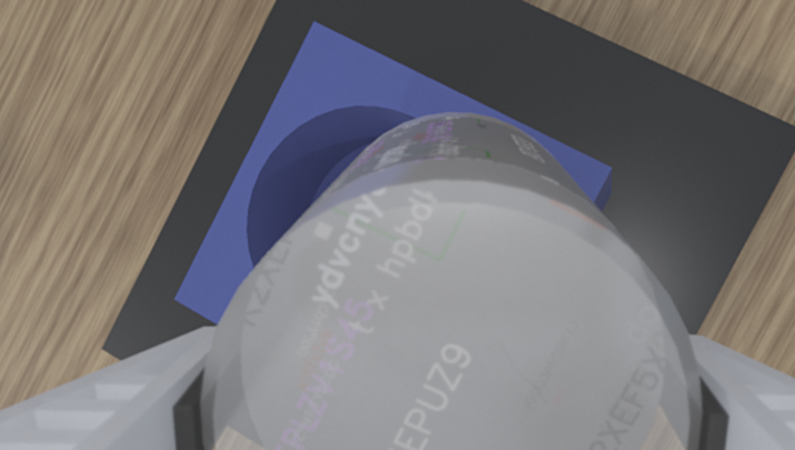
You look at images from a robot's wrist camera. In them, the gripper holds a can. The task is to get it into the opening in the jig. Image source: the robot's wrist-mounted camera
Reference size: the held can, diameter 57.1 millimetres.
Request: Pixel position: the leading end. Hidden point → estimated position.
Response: (456, 238)

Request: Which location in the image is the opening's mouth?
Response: (358, 224)

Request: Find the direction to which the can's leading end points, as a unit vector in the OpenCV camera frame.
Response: [-0.02, -0.26, 0.96]

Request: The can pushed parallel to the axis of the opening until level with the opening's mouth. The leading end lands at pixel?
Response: (464, 241)

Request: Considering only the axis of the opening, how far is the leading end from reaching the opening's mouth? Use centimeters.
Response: 1.1 cm

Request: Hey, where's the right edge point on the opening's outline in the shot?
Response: (476, 222)

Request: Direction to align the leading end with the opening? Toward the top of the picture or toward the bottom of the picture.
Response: Up

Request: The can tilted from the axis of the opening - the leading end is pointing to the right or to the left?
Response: Left

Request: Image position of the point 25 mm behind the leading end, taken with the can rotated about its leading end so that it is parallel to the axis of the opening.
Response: (431, 230)

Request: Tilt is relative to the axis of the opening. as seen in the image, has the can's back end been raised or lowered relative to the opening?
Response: it's been lowered.

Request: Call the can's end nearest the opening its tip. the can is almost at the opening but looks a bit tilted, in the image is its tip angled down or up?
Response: its tip is angled up.

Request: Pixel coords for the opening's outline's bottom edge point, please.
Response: (358, 344)
